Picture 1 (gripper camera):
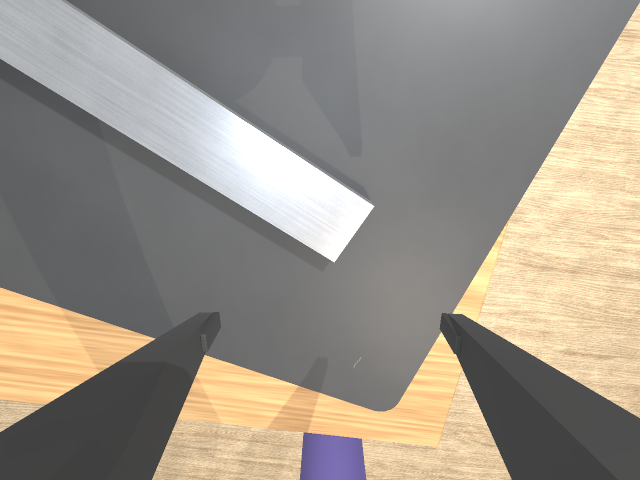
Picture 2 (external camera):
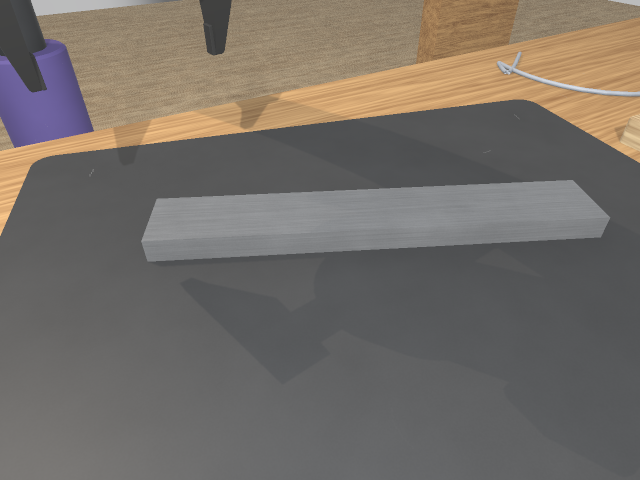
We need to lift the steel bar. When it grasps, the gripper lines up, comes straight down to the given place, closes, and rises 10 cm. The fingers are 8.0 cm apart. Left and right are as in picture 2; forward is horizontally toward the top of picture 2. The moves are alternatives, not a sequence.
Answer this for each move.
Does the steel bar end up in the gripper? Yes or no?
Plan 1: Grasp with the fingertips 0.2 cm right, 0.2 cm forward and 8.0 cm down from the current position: No
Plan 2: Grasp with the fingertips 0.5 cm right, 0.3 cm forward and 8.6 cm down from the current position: No
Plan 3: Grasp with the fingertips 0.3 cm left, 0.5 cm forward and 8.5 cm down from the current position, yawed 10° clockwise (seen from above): No
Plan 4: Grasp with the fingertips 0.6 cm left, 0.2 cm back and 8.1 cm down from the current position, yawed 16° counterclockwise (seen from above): No
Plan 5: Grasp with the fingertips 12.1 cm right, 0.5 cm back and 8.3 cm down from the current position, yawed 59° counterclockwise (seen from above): Yes
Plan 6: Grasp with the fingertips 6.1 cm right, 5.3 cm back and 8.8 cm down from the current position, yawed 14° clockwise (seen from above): No
